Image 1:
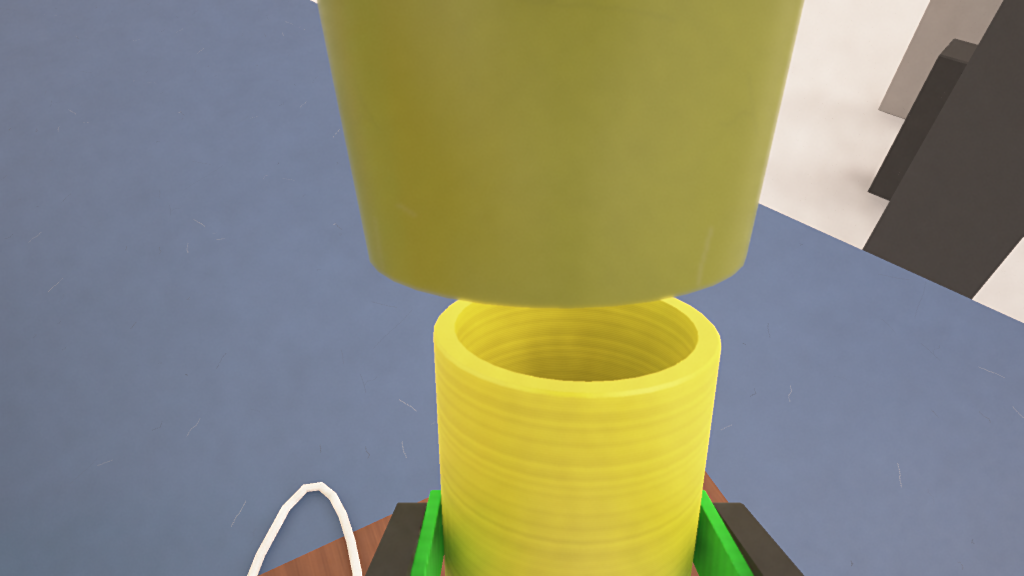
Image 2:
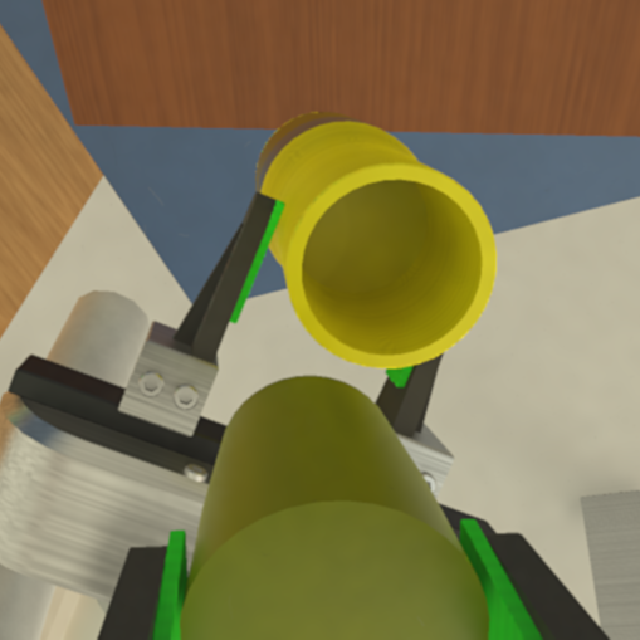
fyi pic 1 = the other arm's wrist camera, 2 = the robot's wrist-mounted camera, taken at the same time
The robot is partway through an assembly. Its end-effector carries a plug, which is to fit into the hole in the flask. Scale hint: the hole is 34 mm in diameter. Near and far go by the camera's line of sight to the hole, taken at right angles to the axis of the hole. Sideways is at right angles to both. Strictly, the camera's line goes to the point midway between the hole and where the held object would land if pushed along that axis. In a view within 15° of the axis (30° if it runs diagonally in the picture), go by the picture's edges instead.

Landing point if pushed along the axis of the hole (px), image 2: (298, 404)
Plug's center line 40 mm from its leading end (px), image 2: (331, 619)
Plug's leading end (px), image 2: (307, 456)
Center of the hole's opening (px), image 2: (392, 270)
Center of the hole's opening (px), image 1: (574, 323)
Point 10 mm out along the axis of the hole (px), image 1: (576, 255)
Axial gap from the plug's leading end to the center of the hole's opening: 21.0 mm
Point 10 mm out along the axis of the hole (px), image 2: (403, 284)

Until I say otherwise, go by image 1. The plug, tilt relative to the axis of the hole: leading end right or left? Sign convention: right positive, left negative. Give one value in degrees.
1

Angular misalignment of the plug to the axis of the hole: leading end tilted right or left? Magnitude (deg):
Right, 1 degree
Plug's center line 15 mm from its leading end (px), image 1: (554, 40)
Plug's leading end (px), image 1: (553, 240)

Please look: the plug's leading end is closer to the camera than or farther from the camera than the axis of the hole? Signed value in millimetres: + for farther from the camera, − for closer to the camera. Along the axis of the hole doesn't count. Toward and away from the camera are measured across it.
-31.9

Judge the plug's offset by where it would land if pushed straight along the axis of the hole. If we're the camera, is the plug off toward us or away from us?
toward us
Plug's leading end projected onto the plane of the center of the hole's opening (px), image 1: (548, 458)
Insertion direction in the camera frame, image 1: [0.00, 0.94, 0.34]

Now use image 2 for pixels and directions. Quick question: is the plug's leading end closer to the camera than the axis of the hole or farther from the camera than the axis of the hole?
Farther

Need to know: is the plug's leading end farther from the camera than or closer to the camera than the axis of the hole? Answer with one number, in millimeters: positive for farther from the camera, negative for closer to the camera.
18.6

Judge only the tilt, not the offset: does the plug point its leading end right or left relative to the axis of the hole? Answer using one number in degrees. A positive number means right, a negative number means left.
1
